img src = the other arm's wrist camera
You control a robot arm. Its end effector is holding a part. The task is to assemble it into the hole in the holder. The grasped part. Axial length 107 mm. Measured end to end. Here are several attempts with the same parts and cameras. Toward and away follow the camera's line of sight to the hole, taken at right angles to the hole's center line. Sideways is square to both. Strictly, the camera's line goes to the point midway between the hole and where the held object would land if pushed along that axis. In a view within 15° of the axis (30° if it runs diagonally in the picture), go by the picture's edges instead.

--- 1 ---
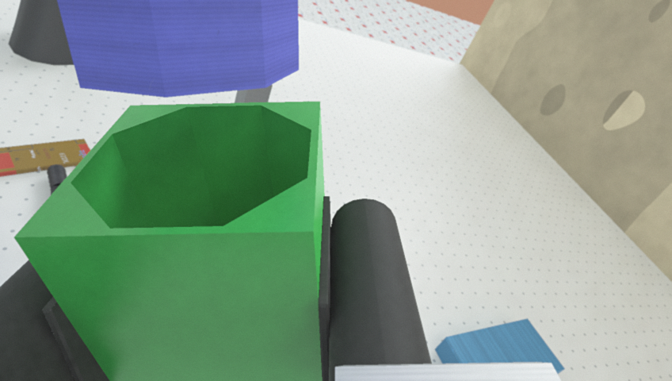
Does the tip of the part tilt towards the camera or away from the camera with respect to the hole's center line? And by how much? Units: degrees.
towards, 8 deg
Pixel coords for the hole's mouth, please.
x=201, y=154
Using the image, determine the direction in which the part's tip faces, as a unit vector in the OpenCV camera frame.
[-0.02, 0.89, 0.46]

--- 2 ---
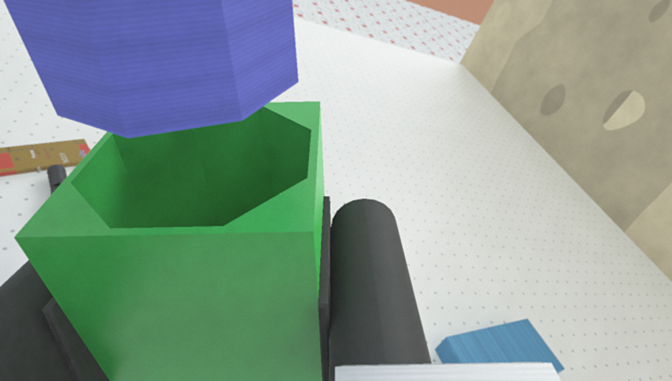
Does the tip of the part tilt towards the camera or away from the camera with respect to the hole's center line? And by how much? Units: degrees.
0 deg
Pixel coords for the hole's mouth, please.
x=201, y=154
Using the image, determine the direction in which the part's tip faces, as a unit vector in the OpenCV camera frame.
[0.02, 0.80, 0.60]

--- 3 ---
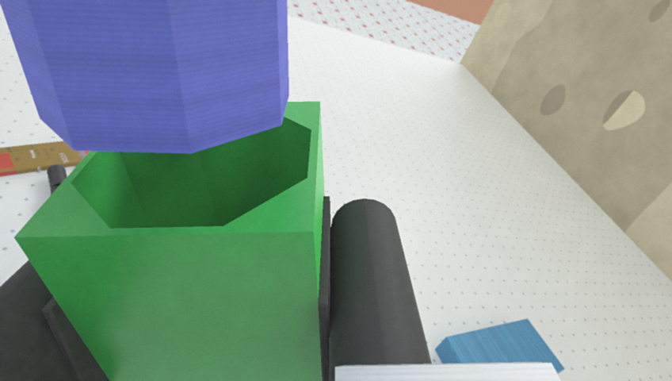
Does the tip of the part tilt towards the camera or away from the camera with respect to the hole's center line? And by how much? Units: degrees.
towards, 5 deg
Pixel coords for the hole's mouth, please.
x=201, y=154
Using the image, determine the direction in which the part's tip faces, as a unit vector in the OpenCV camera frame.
[-0.03, 0.86, 0.51]

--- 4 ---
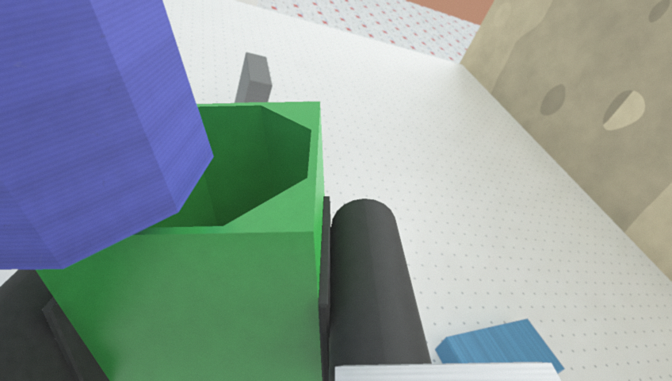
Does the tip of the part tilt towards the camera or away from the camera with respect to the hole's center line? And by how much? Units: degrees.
towards, 4 deg
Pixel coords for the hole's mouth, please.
x=201, y=154
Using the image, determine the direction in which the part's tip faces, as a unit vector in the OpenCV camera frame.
[0.11, 0.81, 0.57]

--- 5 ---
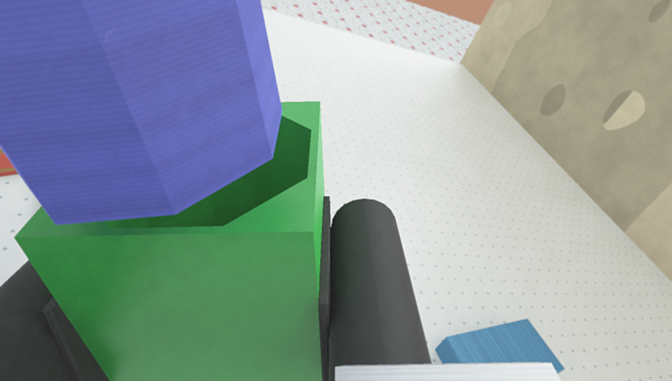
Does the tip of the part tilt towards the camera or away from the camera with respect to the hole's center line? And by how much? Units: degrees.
towards, 2 deg
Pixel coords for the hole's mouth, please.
x=201, y=154
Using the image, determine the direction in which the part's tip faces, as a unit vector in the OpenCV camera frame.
[0.10, 0.79, 0.60]

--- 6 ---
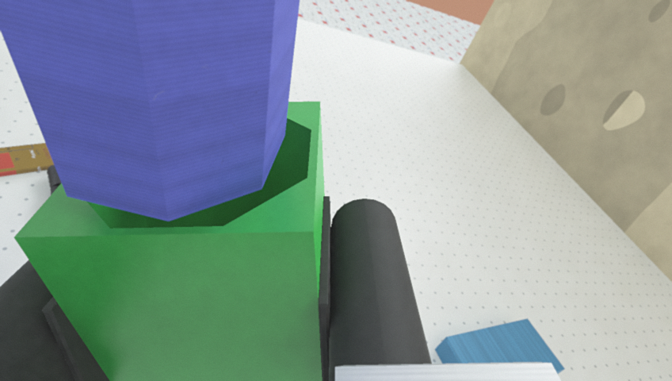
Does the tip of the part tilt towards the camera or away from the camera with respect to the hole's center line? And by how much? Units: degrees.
away, 12 deg
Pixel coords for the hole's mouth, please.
x=201, y=154
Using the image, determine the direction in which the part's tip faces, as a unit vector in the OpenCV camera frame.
[-0.17, 0.70, 0.70]

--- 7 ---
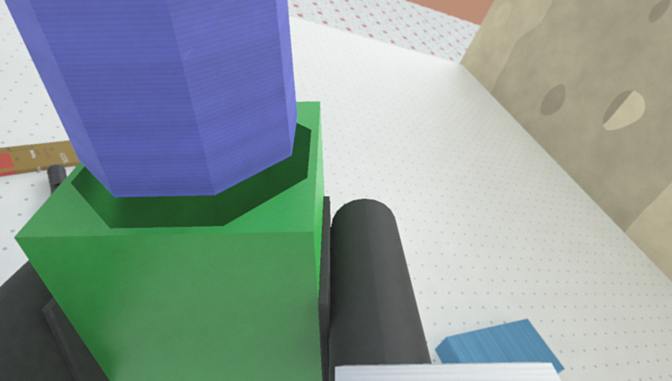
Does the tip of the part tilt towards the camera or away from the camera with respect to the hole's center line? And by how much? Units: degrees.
0 deg
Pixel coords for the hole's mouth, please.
x=201, y=154
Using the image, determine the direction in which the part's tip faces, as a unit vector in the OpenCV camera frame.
[0.02, 0.80, 0.60]

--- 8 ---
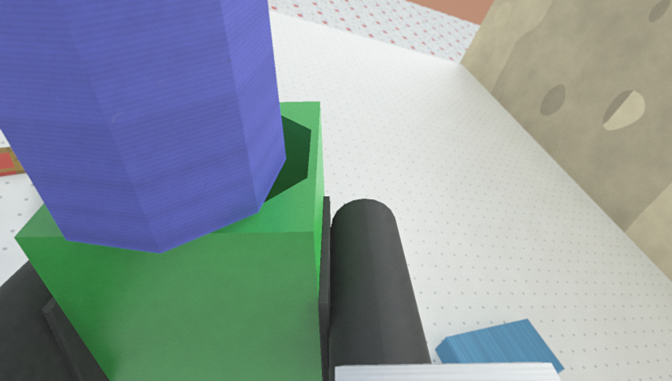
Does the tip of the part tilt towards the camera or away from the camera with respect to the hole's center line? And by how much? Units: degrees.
away, 1 deg
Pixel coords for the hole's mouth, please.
x=201, y=154
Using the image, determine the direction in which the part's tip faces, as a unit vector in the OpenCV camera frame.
[0.02, 0.79, 0.62]
